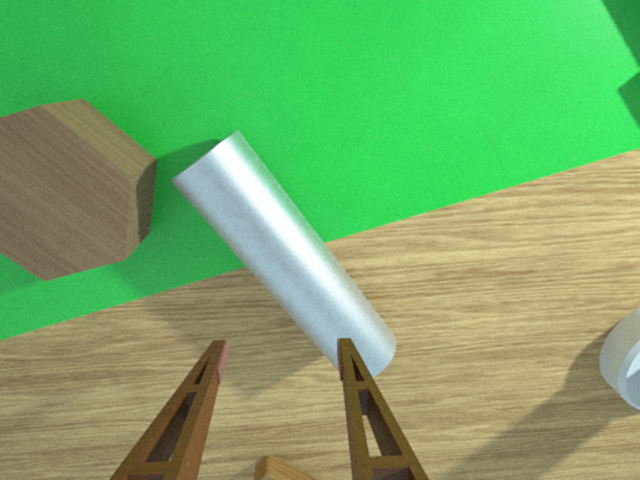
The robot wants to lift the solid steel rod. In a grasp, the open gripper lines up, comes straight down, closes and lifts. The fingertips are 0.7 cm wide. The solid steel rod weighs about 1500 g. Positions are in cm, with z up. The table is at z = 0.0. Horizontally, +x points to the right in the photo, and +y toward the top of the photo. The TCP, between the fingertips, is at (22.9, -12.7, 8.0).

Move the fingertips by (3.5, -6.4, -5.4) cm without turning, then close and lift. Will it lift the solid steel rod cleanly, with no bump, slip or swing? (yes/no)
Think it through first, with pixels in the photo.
Open fingertips: (312, 370) and (385, 369)
Their height above the table: 2.6 cm
Way in: clear.
The fingers overlap it by 1.3 cm from their tips.
They meet a corner or a slope.
That's too steep for friction to hold.
Answer: no

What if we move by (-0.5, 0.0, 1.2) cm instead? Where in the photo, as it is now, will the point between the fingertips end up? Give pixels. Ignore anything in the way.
(267, 366)

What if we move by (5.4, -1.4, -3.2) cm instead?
(392, 324)

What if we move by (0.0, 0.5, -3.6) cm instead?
(286, 289)

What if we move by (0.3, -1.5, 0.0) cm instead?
(291, 373)
